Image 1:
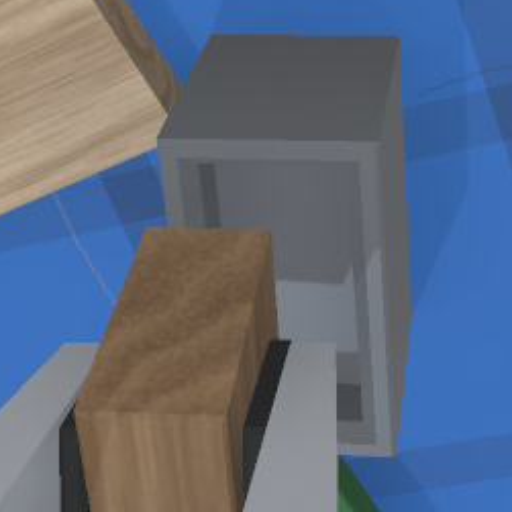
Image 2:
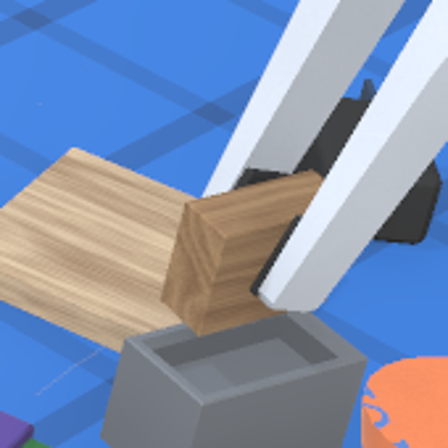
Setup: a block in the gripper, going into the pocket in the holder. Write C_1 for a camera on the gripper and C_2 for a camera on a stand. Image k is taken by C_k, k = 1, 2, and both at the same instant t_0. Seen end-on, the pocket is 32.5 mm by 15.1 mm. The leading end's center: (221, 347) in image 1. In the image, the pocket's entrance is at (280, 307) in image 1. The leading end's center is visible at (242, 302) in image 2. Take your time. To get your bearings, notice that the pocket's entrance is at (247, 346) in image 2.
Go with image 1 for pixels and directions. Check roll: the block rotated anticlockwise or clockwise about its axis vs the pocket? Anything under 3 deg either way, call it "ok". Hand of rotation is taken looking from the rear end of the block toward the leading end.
ok

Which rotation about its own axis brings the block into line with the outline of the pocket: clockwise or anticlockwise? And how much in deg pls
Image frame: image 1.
anticlockwise, 1 deg

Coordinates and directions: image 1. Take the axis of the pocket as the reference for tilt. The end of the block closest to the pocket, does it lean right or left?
It leans left.

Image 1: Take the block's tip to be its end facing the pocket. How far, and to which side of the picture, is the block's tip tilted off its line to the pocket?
3° to the left

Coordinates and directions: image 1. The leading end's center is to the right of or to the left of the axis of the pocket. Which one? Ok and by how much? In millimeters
left, 4.6 mm

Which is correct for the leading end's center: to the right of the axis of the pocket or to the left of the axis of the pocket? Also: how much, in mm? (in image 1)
left, 4.6 mm

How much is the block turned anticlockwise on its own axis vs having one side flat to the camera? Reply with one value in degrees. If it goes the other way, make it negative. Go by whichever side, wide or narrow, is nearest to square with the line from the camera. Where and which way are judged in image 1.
+16

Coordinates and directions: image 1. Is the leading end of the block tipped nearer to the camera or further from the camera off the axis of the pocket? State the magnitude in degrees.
nearer, 1 deg
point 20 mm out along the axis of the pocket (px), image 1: (238, 463)
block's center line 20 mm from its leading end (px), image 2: (267, 212)
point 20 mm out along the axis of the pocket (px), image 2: (272, 255)
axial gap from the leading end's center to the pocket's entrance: 6.8 mm
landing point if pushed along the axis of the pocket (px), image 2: (233, 332)
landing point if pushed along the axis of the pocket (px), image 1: (236, 300)
